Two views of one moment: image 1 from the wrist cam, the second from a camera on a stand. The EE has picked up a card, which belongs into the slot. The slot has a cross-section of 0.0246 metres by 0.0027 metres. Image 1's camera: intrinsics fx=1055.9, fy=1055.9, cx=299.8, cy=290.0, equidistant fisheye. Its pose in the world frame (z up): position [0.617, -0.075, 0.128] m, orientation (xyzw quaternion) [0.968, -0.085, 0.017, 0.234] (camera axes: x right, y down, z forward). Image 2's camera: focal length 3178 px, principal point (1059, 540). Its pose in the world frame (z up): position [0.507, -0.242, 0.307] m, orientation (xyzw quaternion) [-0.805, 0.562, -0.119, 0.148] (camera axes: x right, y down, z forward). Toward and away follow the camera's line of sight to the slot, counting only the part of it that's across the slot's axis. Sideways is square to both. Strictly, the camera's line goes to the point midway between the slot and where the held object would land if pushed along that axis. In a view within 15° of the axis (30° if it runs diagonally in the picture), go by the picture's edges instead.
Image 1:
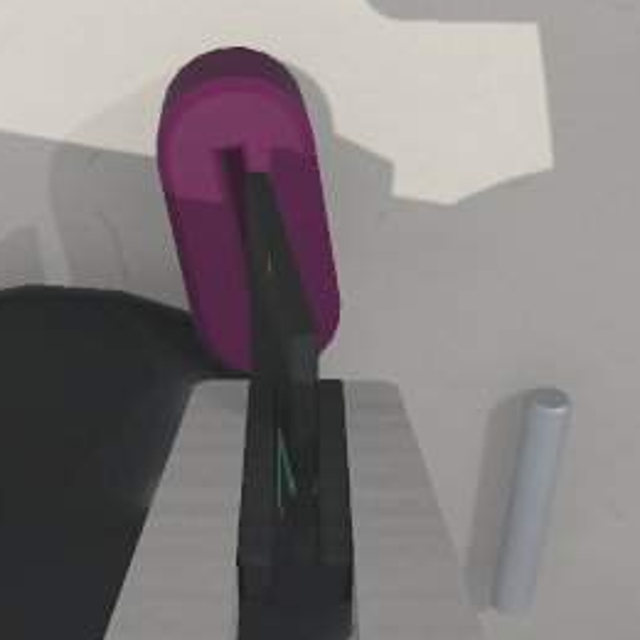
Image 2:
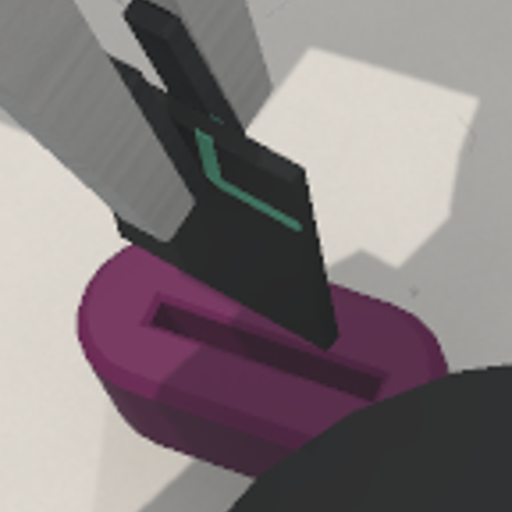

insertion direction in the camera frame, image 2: [-0.02, 0.37, 0.93]
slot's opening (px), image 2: (265, 348)
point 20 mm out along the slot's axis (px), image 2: (221, 258)
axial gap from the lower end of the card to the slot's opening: 10.7 mm
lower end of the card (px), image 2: (229, 287)
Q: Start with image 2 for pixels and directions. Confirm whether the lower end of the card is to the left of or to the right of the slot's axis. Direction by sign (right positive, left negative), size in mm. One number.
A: -0.5
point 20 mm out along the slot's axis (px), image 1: (254, 331)
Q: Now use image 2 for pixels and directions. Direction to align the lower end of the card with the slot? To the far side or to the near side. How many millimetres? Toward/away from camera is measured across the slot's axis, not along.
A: near side, 2.0 mm
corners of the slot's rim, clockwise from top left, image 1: (217, 153), (241, 148), (277, 336), (255, 340)
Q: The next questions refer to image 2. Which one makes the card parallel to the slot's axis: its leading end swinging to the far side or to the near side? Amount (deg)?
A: 0°
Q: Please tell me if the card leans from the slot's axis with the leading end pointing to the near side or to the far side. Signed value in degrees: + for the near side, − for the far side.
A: 0
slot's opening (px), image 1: (248, 248)
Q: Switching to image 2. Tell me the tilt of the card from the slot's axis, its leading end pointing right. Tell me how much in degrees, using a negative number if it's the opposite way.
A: -5
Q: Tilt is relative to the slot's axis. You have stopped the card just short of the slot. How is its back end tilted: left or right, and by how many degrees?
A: Right, 5°
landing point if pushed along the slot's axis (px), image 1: (254, 233)
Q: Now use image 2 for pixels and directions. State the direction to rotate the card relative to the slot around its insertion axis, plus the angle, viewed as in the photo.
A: counterclockwise, 9°
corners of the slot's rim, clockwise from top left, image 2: (159, 298), (382, 376), (371, 399), (147, 321)
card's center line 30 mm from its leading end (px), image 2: (186, 124)
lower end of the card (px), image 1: (257, 273)
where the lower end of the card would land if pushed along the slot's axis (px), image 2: (253, 334)
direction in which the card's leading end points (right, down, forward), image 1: [-0.15, -0.49, 0.86]
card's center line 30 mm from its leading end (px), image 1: (300, 445)
